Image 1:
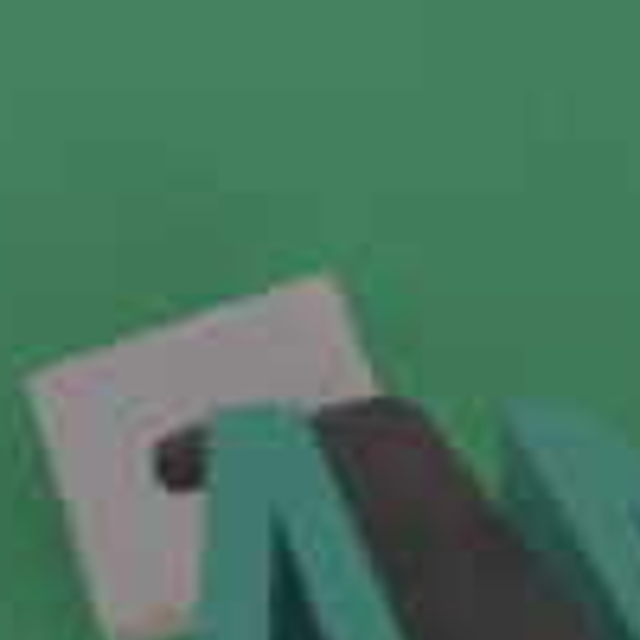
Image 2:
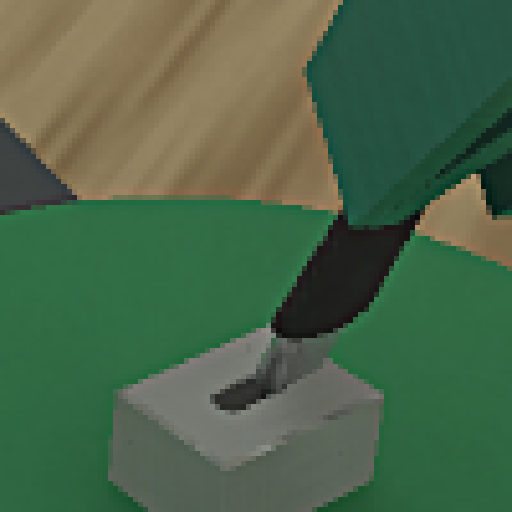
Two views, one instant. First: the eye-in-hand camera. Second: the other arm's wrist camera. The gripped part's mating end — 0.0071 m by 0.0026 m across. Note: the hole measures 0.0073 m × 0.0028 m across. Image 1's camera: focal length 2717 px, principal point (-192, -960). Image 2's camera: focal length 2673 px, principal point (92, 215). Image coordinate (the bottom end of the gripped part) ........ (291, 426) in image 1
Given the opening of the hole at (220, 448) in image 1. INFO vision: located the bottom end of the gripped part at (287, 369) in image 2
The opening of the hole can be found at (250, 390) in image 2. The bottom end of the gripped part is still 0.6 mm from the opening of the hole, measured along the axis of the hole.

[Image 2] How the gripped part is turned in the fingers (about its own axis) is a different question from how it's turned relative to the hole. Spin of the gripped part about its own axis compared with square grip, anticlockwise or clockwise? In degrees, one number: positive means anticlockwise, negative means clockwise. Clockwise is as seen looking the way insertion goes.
+20
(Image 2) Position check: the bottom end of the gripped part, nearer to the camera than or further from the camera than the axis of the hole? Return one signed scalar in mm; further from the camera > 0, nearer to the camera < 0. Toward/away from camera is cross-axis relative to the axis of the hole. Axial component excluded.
+3
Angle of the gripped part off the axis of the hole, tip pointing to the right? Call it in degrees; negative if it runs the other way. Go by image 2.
-16
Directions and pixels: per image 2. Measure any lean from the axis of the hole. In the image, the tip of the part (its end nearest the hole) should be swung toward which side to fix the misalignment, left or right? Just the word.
right
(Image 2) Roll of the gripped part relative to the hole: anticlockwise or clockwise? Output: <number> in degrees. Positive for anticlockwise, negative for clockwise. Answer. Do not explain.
+3
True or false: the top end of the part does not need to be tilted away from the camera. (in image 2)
False
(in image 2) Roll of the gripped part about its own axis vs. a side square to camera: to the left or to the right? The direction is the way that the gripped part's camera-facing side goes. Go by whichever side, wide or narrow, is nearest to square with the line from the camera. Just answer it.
left
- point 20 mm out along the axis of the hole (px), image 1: (219, 371)
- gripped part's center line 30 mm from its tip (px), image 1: (420, 586)
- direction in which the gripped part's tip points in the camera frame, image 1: [0.00, 0.28, 0.96]
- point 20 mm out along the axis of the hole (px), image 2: (277, 166)
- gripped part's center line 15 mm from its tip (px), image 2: (361, 246)
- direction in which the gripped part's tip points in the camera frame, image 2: [-0.31, 0.65, 0.69]
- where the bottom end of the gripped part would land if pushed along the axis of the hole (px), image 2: (286, 375)
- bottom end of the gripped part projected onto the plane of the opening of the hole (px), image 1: (291, 428)
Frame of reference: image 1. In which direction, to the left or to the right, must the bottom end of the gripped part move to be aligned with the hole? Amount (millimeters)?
left, 4 mm
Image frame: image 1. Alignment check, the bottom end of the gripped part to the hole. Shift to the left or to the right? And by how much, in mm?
left, 4 mm
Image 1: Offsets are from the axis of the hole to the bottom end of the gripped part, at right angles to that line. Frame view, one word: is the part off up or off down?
up
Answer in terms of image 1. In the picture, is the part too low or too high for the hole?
It's too high in the picture.
